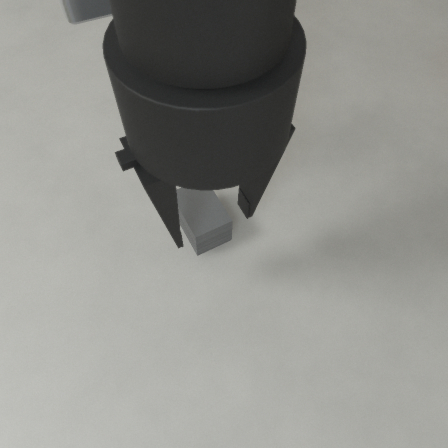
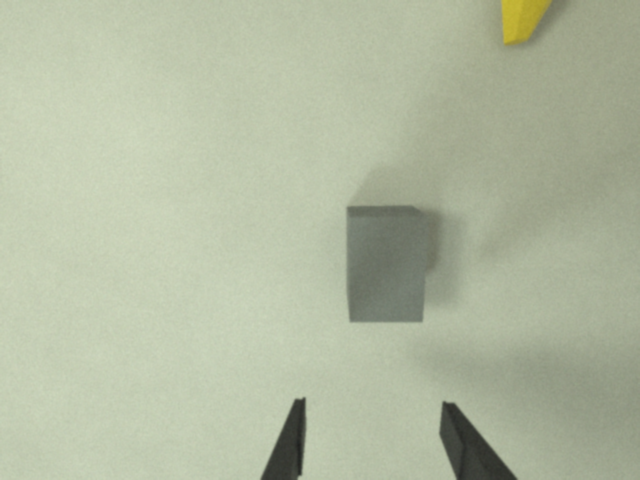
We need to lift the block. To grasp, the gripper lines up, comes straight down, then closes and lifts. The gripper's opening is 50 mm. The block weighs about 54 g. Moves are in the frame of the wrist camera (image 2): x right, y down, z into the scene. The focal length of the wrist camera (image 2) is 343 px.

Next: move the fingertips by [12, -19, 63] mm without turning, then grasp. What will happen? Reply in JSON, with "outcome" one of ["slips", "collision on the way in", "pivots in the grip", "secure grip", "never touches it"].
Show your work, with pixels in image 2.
Open fingertips: [332, 323] and [422, 325]
Their height above the table: 8 mm
Way in: clear.
Between the pads: nothing. They close 7 mm to the side of it.
Answer: {"outcome": "never touches it"}

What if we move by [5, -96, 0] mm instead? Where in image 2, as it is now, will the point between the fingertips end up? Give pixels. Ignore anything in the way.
[385, 159]

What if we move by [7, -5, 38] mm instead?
[375, 364]

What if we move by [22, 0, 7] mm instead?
[425, 406]
